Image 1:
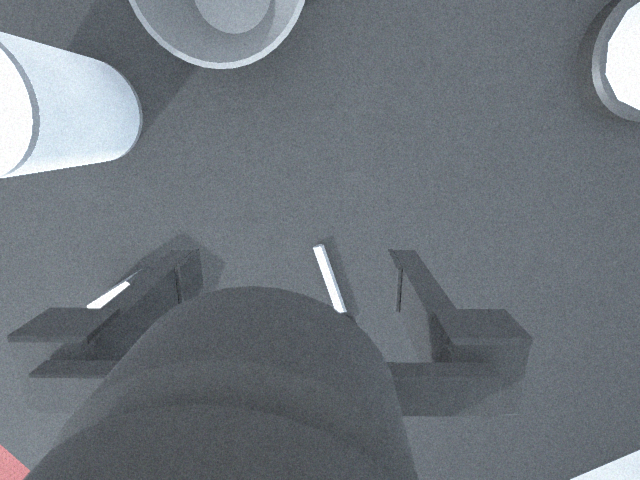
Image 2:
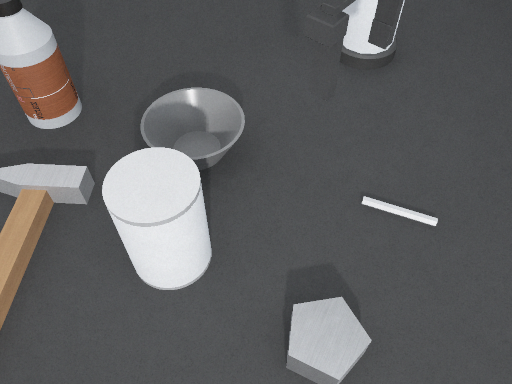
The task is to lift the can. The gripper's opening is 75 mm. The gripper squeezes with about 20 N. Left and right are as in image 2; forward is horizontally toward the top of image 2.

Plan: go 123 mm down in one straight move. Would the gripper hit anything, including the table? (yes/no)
no
